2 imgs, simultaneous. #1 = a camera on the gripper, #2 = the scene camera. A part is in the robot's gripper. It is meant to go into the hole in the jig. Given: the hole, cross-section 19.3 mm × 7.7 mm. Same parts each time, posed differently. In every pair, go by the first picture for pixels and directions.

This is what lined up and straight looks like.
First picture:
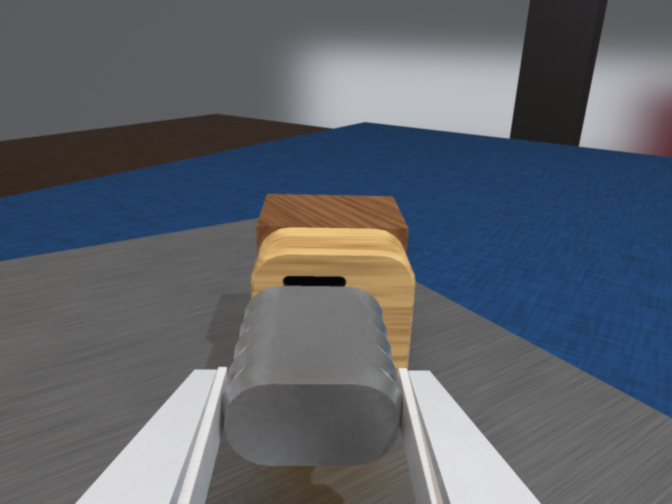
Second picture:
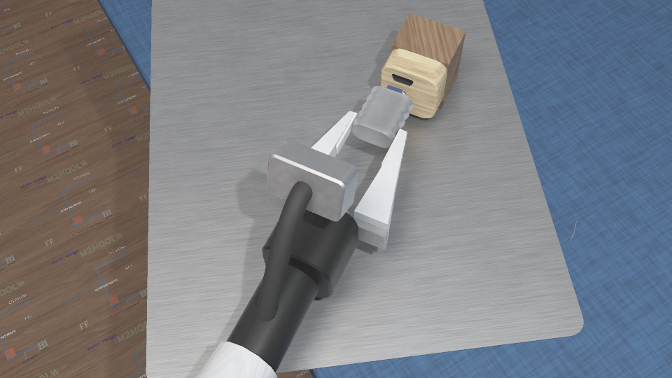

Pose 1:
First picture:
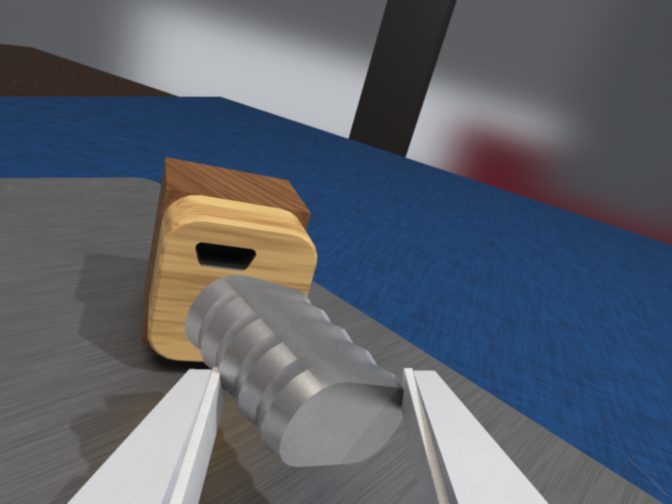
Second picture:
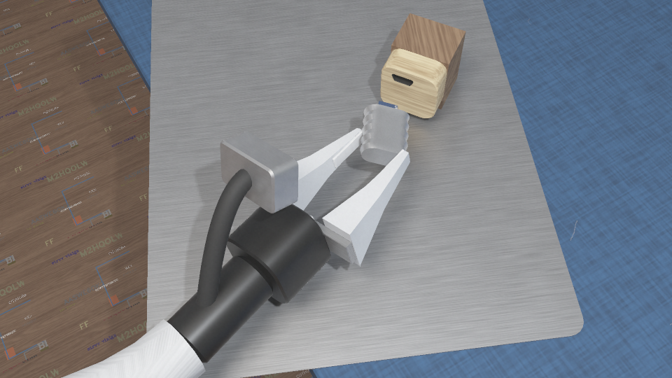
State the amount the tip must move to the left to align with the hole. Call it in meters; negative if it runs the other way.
-0.0001
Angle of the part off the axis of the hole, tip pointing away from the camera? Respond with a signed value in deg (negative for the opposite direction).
-8
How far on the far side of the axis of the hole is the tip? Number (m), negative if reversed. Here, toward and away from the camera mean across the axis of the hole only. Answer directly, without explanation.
-0.0017
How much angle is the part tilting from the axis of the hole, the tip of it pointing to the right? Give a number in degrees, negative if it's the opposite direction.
-18
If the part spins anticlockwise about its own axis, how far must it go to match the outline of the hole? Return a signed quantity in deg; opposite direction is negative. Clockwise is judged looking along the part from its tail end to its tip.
17
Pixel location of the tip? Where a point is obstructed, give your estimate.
(235, 298)
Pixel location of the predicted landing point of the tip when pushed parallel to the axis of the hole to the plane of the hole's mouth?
(223, 252)

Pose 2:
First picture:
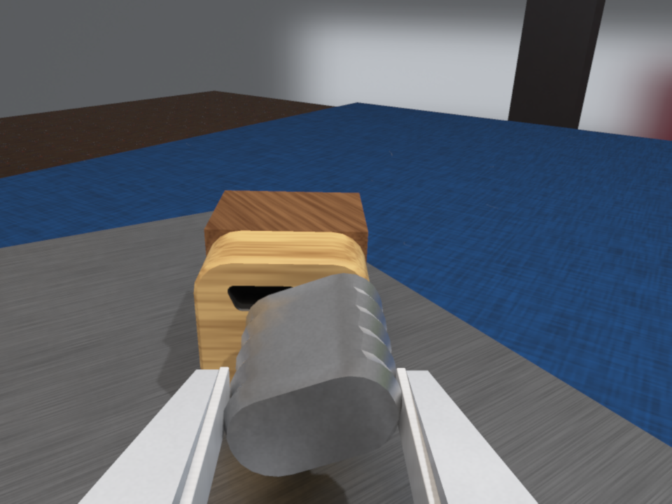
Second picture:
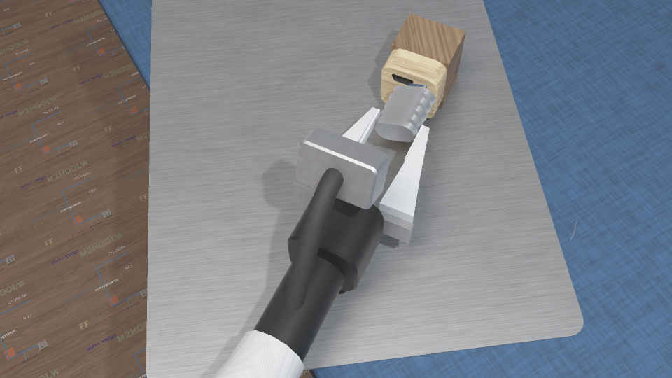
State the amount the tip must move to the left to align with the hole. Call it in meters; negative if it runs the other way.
0.0153
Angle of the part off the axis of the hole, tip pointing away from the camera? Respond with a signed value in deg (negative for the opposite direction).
0
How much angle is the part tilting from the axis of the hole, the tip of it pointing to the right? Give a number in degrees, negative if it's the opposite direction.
0
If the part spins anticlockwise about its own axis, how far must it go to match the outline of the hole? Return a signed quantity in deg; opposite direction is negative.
-21
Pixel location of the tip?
(314, 300)
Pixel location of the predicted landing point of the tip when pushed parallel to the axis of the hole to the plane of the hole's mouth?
(314, 299)

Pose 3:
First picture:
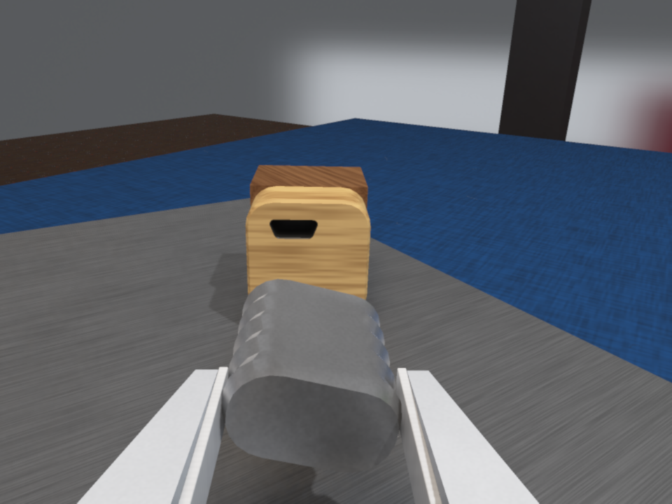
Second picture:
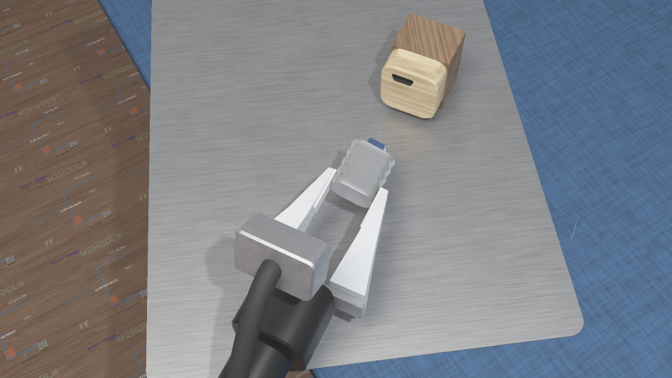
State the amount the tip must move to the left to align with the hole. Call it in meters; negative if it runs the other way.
0.0078
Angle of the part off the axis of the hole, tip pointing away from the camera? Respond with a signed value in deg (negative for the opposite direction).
0
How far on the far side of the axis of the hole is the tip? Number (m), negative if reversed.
-0.0008
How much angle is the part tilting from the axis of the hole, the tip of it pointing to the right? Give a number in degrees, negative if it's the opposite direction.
-1
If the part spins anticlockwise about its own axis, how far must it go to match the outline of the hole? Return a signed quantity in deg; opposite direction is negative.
14
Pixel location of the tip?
(311, 305)
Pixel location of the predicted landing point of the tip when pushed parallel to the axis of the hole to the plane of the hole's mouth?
(312, 228)
